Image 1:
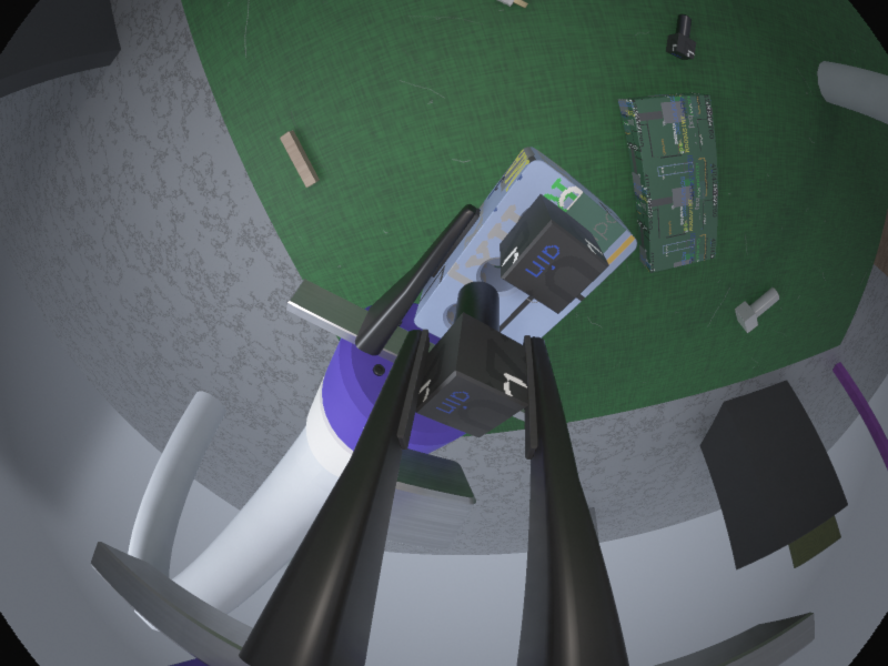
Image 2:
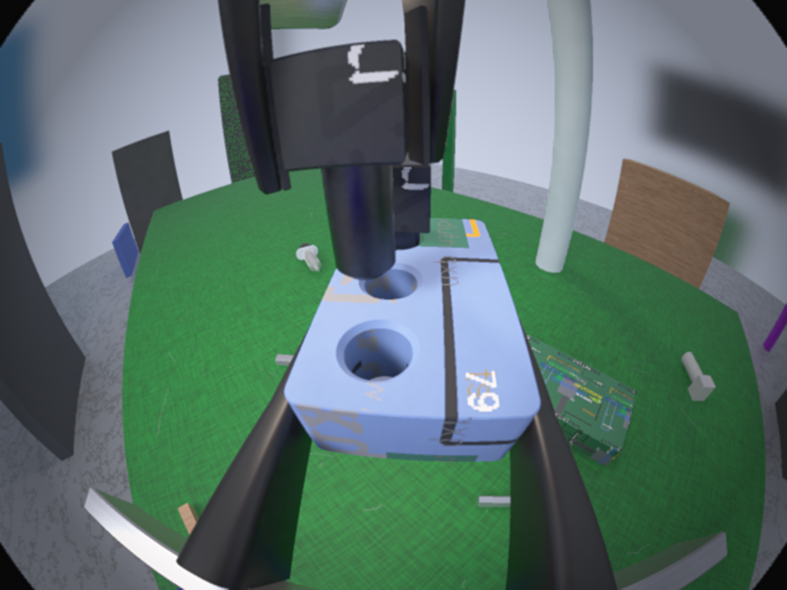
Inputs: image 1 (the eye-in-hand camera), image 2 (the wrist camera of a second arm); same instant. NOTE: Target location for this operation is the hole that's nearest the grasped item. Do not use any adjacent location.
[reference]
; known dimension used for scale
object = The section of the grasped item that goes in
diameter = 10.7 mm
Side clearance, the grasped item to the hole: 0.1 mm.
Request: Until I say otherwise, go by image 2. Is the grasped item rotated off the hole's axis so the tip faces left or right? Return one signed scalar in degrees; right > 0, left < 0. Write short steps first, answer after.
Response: Tip at (366, 268)
30 mm back along its center line: (350, 90)
If it were straight, that would be at (350, 90)
The difference has a component of 0.0 px left
At about 7.23 px/mm, that's 0.0 / 7.23 = 0.0 mm
Its back end leans asin(0.0 / 30) = 0° that way
Final answer: 0

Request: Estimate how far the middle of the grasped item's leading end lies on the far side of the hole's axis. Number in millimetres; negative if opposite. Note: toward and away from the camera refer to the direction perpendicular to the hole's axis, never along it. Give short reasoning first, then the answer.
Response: Image 2: tip at (366, 268), hole at (390, 279)
Image 1: tip at (478, 294), hole at (500, 277)
Let g be the gap along the axis, d the offset away from image 2's camera, and s the offset to the right in image 2
s ≈ -4.4 mm
In image 2 it looks 2.1 mm out along the axis: 0.82 g + 0.58 d + 0.03 s = 2.1
In image 1 it looks 4.3 mm out along the axis: 0.55 g - 0.75 d + 0.37 s = 4.3
Solving: g = 5.5 mm, d = -3.9 mm
Final answer: -3.9

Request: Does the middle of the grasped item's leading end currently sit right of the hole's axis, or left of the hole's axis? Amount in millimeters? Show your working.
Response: Tip at (366, 268), hole at (390, 279)
Gap along the axis ≈ 5.5 mm
Pushed straight in, it lands at (369, 292)
Its miss has a component of 22.5 px left
Scale that way ≈ 5.13 px/mm
Offset = 22.5 / 5.13 = 4.4 mm
Final answer: 4.4 mm left

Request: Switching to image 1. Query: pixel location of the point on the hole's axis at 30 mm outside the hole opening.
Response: (500, 360)

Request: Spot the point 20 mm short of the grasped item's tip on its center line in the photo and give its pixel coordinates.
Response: (474, 349)

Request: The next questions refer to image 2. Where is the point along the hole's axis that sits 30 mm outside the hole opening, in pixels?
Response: (382, 122)

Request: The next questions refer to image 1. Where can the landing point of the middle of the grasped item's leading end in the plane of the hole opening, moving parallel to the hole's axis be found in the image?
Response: (479, 282)
